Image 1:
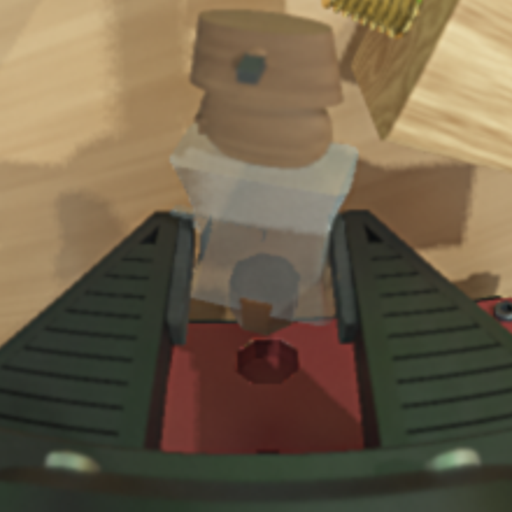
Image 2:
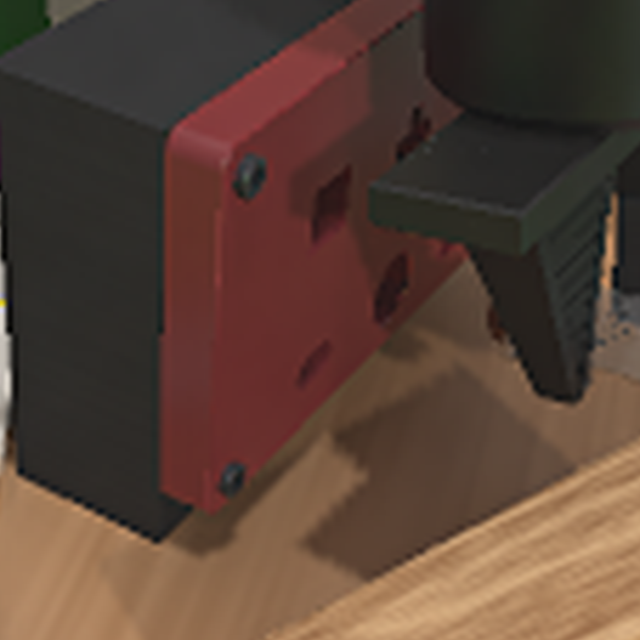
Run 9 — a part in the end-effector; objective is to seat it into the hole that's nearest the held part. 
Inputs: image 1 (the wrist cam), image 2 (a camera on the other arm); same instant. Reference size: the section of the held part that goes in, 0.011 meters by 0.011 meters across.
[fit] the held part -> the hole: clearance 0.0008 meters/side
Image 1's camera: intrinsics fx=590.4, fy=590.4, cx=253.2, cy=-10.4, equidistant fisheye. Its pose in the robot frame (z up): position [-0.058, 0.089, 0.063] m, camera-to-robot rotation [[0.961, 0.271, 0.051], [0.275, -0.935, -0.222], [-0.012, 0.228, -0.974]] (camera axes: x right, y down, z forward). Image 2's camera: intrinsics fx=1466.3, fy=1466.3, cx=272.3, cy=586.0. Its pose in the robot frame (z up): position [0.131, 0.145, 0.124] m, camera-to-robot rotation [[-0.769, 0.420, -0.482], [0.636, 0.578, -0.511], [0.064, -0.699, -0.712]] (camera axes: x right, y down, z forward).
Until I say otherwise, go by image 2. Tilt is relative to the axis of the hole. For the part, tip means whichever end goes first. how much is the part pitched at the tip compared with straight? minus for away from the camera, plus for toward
-8°

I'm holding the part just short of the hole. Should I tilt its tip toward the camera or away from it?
Toward the camera.

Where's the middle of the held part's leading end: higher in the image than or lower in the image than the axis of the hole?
Higher

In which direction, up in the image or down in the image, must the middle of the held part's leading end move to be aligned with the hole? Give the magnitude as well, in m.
Down, 0.0043 m

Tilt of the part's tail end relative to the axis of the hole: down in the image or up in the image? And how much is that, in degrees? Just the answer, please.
Up, 7°

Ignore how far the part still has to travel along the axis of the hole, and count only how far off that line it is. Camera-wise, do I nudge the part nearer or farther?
farther
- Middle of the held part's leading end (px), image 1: (264, 309)
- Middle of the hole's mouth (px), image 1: (267, 360)
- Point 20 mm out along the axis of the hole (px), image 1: (262, 291)
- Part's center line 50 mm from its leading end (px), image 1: (264, 72)
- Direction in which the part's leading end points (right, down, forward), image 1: [0.01, 0.92, 0.40]
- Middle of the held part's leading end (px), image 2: (502, 305)
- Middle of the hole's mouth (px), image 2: (391, 289)
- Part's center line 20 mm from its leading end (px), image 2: (613, 331)
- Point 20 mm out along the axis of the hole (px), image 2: (494, 330)
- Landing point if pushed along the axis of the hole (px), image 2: (394, 263)
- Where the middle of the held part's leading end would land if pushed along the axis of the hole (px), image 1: (268, 379)

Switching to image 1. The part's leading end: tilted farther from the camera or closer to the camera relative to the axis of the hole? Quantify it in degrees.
Farther, 10°

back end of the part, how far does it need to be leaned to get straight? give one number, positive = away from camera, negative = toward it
+10°
